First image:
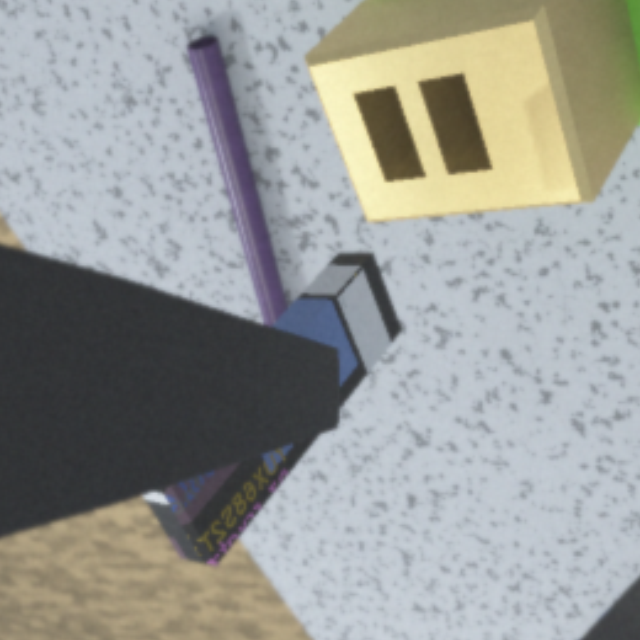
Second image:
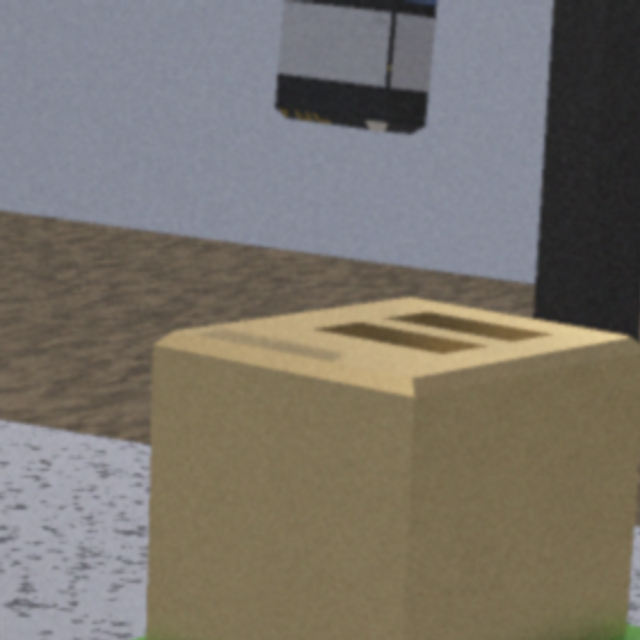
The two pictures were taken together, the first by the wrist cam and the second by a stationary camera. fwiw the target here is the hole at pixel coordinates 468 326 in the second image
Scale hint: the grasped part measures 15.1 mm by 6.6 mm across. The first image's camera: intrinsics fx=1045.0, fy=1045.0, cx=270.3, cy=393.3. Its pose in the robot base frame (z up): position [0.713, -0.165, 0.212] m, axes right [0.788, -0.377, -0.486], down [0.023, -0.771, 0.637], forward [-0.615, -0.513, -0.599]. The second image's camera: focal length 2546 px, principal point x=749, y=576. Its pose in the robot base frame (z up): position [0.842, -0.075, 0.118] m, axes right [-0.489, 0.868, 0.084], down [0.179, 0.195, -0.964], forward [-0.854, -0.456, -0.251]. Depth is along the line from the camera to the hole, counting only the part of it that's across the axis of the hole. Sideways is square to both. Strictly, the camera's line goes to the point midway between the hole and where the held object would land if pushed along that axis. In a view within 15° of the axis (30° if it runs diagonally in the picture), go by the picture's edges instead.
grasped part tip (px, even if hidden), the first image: x=374, y=287
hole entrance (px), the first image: x=390, y=135
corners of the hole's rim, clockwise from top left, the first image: x=352, y=93, x=395, y=85, x=426, y=177, x=385, y=182
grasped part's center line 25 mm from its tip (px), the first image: x=291, y=386
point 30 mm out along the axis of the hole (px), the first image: x=304, y=236
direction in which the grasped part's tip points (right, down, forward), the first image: [0.54, -0.64, 0.55]
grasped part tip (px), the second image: x=349, y=126
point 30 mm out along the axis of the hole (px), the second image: x=485, y=36
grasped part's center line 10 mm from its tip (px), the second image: x=357, y=31
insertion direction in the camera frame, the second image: [-0.08, 0.96, 0.25]
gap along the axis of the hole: 18.9 mm
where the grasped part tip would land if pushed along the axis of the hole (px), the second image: x=341, y=302
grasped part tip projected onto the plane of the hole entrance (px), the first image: x=421, y=224

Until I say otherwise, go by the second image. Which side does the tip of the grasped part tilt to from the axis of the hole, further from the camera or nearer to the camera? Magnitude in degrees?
4 deg nearer

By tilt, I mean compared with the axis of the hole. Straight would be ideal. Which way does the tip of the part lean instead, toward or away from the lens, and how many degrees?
Toward the lens, 4°

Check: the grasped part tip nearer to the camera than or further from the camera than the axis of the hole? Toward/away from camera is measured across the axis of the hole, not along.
further

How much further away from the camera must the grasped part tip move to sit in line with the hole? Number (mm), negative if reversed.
-10.1

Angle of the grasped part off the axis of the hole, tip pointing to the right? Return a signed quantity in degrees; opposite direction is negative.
-2

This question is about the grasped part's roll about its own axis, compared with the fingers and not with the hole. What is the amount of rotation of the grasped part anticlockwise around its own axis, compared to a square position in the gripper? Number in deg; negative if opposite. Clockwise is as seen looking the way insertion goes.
0
